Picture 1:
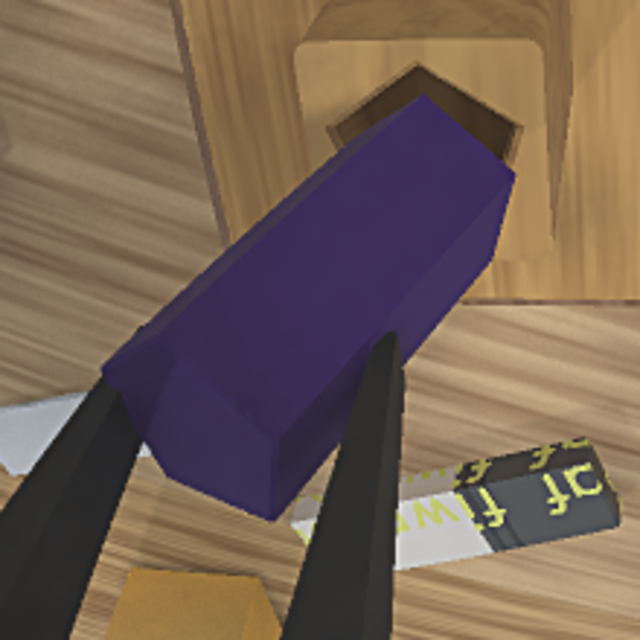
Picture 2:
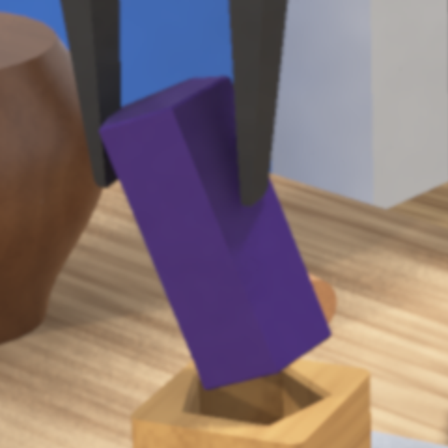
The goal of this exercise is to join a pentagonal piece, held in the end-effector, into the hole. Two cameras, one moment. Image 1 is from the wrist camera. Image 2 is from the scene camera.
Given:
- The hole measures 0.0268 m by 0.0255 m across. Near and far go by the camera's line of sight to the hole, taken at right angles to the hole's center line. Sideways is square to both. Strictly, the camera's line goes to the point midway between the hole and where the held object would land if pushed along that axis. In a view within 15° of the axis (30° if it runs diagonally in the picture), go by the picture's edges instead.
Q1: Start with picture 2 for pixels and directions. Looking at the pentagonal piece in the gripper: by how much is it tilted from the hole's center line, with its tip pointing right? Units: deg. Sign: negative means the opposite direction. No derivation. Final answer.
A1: +19.6
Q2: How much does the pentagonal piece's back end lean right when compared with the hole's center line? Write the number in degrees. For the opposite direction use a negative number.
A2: -19.6
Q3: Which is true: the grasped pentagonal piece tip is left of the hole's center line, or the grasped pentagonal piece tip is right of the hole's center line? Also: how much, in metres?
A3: Right, 0.003 m
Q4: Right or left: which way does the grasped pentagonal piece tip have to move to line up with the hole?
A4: Left
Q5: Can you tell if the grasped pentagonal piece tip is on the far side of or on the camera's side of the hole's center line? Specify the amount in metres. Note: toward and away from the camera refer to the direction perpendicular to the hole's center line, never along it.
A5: Camera's side, 0.001 m
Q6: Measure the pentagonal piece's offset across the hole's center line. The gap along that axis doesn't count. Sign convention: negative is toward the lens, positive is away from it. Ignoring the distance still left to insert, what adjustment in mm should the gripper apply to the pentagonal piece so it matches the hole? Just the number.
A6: 1
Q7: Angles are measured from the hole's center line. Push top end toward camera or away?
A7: toward
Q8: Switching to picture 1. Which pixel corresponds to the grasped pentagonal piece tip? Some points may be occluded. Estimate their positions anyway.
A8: (436, 179)
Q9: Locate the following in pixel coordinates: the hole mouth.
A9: (426, 155)
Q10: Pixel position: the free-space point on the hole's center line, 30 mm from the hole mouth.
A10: (385, 282)
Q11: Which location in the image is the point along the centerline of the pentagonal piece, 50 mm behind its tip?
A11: (210, 412)
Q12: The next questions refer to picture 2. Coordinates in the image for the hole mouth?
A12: (252, 393)
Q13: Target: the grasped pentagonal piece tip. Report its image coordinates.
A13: (265, 360)
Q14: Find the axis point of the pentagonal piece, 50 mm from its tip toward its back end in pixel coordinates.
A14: (167, 116)
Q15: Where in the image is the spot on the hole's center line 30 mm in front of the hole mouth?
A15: (247, 246)
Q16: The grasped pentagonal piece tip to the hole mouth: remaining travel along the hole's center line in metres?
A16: 0.007 m
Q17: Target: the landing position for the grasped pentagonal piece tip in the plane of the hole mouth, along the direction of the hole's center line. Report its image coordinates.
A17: (266, 394)
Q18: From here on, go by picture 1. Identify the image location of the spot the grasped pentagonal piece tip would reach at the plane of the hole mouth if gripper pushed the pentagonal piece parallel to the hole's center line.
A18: (444, 153)
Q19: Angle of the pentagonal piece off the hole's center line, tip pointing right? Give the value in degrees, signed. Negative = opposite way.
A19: +19.6
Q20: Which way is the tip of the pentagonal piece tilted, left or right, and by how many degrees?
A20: Right, 19.6 degrees
